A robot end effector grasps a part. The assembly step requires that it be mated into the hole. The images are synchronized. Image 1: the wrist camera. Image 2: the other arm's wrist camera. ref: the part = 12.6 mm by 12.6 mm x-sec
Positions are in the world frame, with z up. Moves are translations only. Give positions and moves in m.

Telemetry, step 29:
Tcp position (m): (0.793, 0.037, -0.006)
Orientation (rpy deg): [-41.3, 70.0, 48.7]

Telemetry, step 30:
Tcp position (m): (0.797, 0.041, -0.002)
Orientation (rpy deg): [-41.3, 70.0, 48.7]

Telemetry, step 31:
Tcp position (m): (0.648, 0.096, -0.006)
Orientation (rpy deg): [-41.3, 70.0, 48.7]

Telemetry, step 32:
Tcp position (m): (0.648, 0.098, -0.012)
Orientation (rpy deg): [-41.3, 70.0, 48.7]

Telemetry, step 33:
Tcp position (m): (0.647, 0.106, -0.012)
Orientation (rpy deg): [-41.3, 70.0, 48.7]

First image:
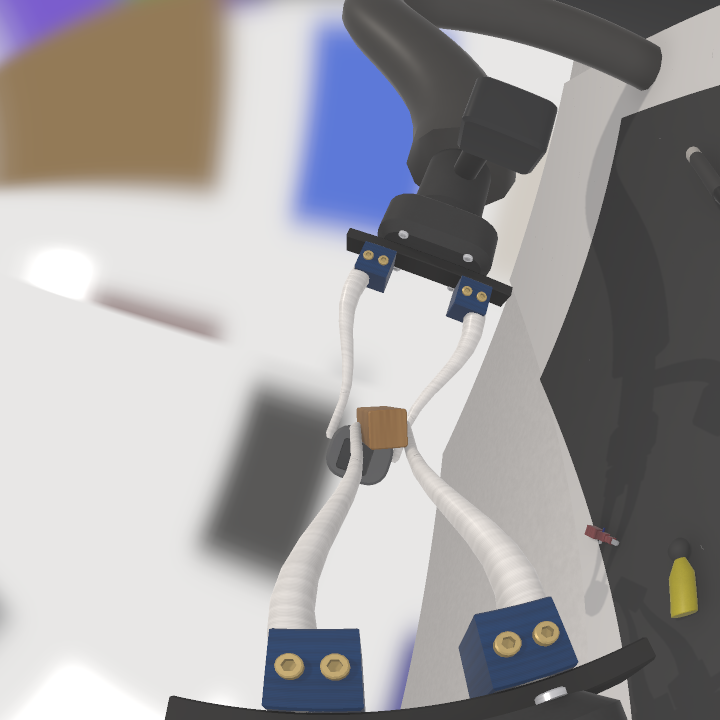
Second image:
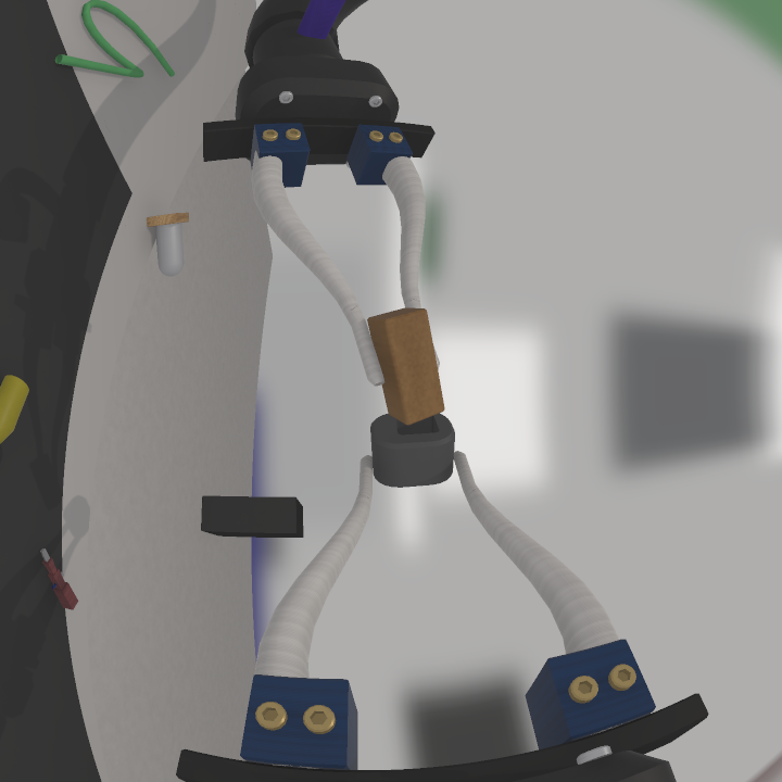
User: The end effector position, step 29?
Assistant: (0.793, 0.037, -0.006)
